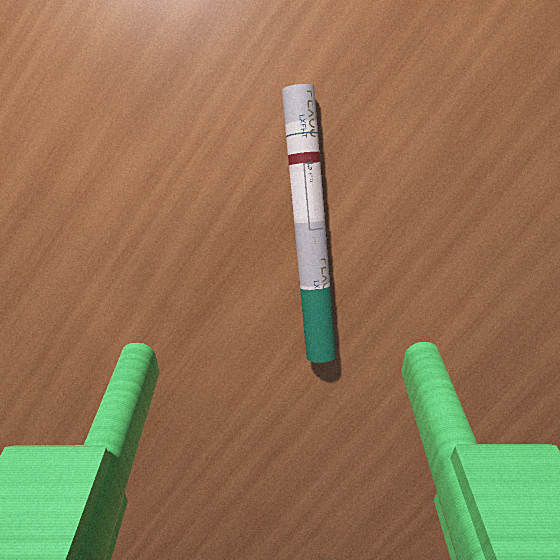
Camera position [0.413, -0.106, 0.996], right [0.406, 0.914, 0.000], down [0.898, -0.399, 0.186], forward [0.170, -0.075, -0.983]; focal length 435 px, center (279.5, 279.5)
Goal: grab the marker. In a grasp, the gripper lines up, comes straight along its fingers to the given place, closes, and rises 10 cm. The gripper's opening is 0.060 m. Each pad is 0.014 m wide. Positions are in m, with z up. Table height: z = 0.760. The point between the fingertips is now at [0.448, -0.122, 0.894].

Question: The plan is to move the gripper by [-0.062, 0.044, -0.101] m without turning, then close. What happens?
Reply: The fingers miss it, and close on air.

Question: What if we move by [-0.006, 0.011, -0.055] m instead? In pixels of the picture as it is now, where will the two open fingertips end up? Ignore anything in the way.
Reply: [217, 278] and [381, 277]

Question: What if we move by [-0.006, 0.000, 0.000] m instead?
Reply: [146, 336] and [392, 335]

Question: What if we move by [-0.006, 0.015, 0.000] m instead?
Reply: [202, 316] and [450, 315]

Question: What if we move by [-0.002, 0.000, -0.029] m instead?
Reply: [180, 318] and [373, 318]

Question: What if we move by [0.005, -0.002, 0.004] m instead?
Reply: [154, 385] and [404, 385]

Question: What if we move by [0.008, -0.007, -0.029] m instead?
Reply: [174, 356] and [364, 356]

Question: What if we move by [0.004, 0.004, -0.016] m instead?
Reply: [192, 346] and [404, 346]

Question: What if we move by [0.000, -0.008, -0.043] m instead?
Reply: [172, 322] and [346, 322]
